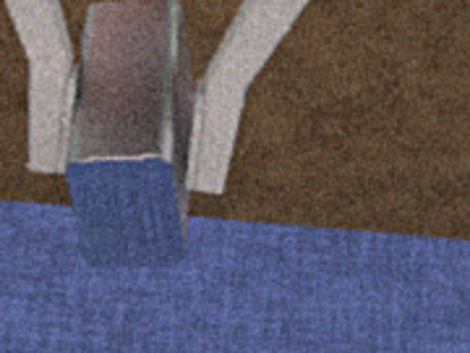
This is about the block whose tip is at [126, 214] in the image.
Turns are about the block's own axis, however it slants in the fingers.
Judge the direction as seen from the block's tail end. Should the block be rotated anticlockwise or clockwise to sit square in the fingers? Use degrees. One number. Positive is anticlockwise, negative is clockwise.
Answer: 12
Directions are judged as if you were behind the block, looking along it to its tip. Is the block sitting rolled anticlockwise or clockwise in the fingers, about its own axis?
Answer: clockwise
